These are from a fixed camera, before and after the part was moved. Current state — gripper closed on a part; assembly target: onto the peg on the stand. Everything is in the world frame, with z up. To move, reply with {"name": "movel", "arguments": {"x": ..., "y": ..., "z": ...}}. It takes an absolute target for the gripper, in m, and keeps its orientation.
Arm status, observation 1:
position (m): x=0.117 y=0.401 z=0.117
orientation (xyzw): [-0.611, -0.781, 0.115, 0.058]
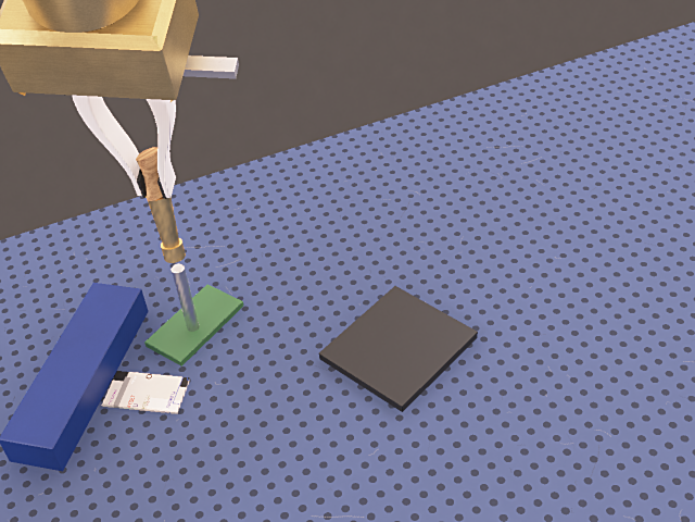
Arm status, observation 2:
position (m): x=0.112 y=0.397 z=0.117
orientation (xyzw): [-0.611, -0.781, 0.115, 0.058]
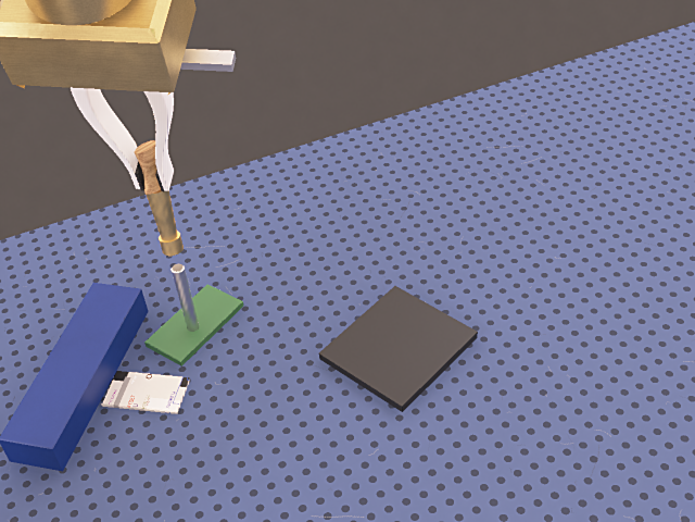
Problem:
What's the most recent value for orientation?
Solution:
[-0.611, -0.781, 0.115, 0.058]
